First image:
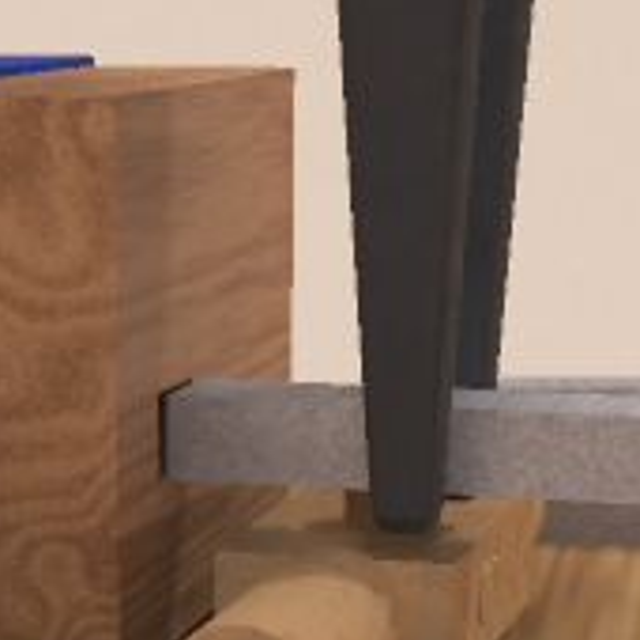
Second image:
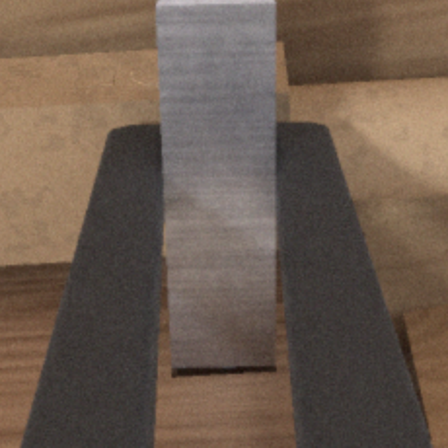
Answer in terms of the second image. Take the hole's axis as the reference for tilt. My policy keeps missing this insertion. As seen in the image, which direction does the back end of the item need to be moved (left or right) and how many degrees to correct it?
Left, 3 degrees

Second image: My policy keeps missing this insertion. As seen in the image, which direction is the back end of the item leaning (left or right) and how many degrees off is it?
Right, 3 degrees

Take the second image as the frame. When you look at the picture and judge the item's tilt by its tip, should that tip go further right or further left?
The tip should go further right.
